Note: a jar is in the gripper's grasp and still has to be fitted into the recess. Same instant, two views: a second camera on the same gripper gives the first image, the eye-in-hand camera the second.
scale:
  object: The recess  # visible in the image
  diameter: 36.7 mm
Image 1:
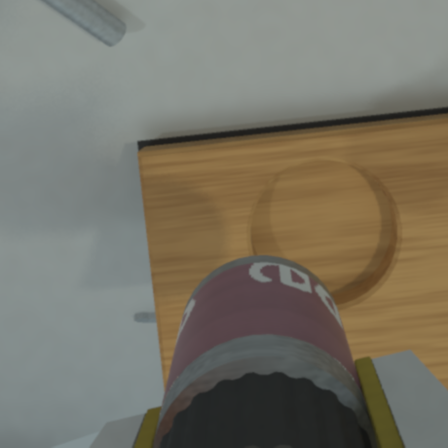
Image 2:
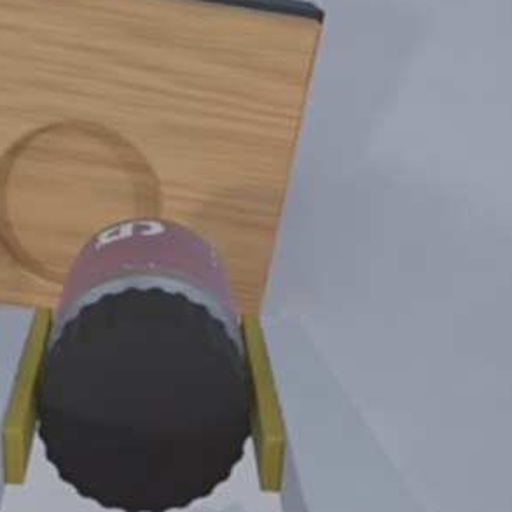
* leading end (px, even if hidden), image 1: [260, 326]
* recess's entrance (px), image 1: [324, 234]
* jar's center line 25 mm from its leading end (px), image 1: [263, 422]
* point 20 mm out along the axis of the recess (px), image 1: [334, 261]
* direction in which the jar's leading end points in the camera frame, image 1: [-0.02, -0.09, 1.00]
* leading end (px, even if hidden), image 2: [147, 293]
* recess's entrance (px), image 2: [74, 208]
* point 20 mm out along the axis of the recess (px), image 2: [64, 241]
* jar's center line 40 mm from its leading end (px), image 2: [144, 396]
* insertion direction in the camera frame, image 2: [0.02, -0.37, 0.93]
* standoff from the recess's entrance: 43.3 mm
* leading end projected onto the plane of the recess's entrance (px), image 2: [150, 211]
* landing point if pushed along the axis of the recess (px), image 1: [260, 249]

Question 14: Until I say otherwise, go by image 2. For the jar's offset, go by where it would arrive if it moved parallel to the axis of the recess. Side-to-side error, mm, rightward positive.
16.1 mm

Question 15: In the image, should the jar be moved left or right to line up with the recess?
Left

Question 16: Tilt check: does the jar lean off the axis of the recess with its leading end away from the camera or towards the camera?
away

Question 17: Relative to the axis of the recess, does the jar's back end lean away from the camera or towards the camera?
towards

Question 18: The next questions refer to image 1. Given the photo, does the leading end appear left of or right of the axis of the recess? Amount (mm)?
left, 16.2 mm

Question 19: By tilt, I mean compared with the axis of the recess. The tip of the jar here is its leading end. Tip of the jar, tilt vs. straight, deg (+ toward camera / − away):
4°

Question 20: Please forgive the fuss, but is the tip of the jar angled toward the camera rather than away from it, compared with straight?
Yes
